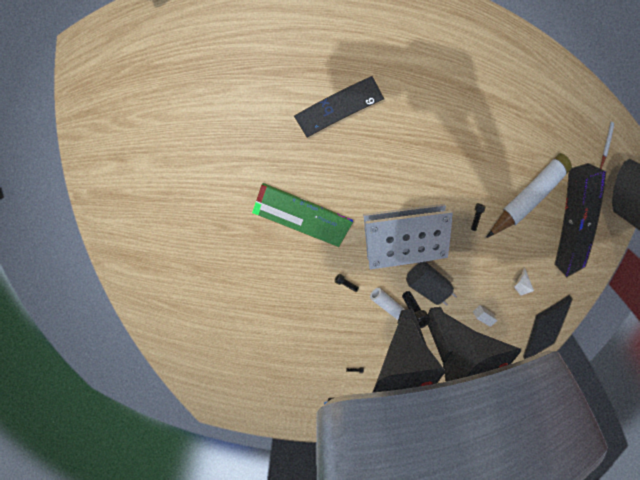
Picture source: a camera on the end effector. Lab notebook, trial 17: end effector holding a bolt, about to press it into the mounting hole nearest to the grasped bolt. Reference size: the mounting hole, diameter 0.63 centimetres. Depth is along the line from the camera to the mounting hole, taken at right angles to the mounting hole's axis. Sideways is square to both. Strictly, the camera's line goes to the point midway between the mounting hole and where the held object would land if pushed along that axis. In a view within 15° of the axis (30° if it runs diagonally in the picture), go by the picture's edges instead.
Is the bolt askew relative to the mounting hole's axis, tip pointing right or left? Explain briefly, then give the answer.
Tip at (406, 294)
20 mm back along its center line: (419, 318)
If it were straight, that would be at (414, 320)
The difference has a component of 5.4 px right
At about 1.92 px/mm, that's 5.4 / 1.92 = 2.8 mm
Its back end leans asin(2.8 / 20) = 8° that way, so its tip points left
So: left

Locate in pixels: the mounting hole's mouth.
(389, 239)

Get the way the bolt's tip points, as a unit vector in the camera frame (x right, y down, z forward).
[-0.09, -0.44, 0.89]

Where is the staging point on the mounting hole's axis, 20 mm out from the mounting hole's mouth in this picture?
(395, 254)

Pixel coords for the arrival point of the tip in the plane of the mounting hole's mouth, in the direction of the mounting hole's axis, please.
(387, 241)

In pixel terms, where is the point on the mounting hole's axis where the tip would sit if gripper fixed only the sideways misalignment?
(409, 292)

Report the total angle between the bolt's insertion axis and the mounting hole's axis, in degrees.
8°
